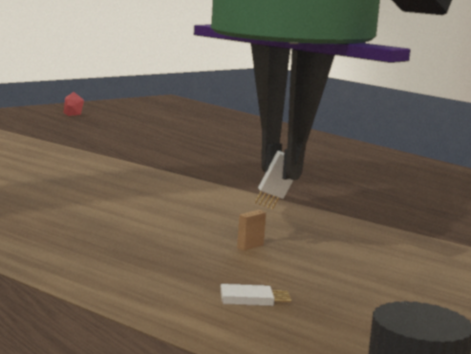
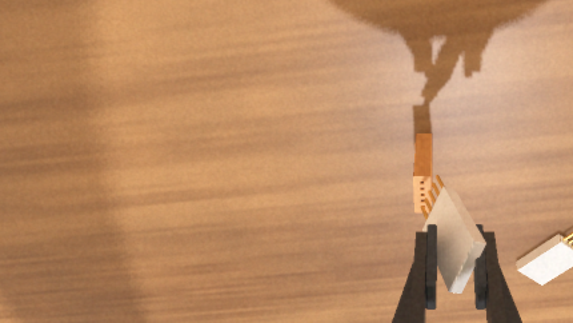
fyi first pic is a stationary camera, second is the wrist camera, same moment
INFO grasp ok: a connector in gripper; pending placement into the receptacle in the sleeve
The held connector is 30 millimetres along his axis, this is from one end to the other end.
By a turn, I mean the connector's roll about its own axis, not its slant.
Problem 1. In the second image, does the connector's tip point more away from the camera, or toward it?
Away

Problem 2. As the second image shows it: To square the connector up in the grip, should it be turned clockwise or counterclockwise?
Counterclockwise
